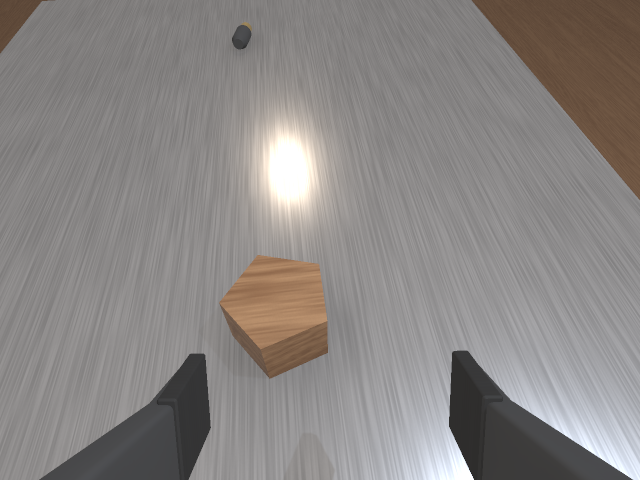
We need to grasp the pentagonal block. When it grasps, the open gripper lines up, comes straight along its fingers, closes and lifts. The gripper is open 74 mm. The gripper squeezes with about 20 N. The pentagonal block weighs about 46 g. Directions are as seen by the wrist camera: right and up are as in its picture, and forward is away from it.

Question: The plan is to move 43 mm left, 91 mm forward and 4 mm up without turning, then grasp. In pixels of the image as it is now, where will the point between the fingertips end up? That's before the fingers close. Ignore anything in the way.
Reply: [244, 319]

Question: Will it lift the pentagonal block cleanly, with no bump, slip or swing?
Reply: No.

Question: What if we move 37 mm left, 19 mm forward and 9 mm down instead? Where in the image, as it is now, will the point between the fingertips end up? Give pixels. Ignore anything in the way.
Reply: [223, 396]

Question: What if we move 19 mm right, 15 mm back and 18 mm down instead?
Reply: [401, 476]

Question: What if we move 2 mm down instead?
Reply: [328, 396]
